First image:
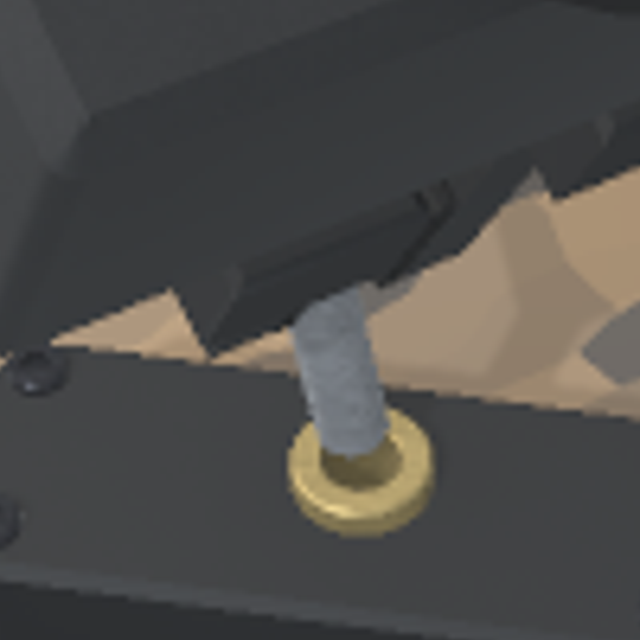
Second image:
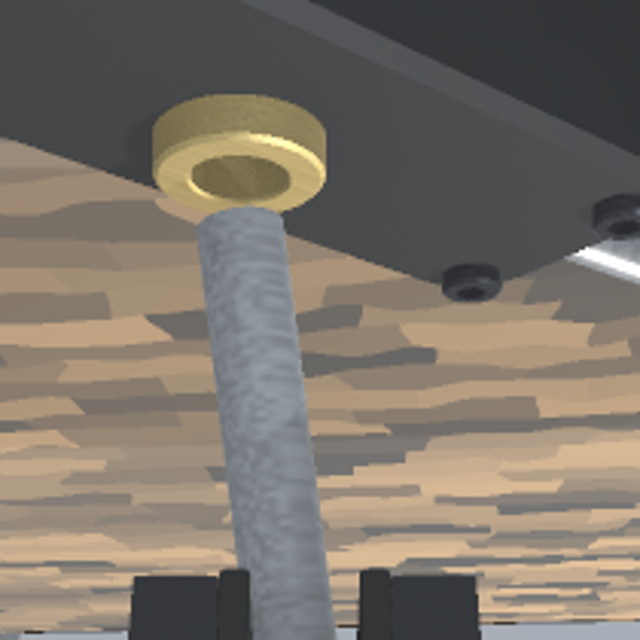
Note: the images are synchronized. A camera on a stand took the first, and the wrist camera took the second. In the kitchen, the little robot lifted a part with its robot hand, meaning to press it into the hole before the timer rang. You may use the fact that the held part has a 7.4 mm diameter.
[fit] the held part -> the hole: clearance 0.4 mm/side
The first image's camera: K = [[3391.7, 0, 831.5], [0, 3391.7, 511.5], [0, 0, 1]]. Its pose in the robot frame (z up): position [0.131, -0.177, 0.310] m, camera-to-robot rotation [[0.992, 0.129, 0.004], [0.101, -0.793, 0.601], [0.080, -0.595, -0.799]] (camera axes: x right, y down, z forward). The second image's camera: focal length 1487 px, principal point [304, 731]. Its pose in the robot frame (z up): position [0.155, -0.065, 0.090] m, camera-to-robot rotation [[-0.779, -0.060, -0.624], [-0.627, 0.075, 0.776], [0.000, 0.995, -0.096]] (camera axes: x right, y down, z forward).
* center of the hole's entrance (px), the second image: [239, 180]

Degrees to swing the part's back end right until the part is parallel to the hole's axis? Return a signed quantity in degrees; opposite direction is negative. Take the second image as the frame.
-7.1

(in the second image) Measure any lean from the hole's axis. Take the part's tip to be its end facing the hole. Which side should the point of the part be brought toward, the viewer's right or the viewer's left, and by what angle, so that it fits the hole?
The viewer's right, 7.1°

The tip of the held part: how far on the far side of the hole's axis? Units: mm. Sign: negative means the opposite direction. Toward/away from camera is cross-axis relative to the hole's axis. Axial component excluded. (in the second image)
1.7

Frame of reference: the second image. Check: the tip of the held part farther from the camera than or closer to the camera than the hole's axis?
farther
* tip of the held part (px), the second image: [239, 226]
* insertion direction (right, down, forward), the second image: [0.00, -1.00, 0.10]
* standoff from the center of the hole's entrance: 3.3 mm
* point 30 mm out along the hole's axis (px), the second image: [237, 530]
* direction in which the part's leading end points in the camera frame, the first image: [0.03, 0.54, 0.84]
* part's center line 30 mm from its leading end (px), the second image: [283, 570]
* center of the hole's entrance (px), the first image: [361, 457]
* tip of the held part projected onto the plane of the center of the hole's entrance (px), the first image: [353, 445]
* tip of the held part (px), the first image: [352, 426]
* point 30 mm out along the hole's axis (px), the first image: [352, 266]

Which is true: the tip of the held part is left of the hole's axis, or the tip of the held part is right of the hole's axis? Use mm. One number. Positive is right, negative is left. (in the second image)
0.1
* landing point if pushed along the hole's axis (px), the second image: [239, 189]
